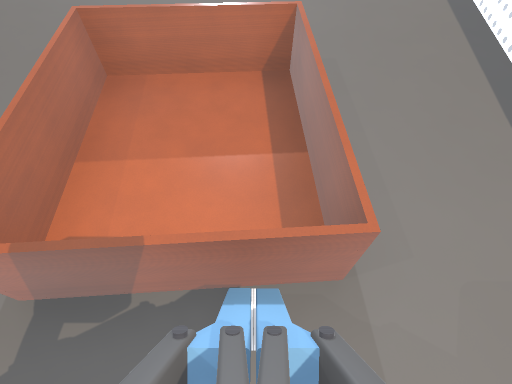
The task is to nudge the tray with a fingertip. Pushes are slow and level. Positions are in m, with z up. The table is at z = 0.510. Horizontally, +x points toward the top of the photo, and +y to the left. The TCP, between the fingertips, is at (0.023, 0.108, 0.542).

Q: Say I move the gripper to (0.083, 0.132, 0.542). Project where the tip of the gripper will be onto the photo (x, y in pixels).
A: (209, 190)

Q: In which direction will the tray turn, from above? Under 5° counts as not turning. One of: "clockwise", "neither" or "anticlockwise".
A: neither
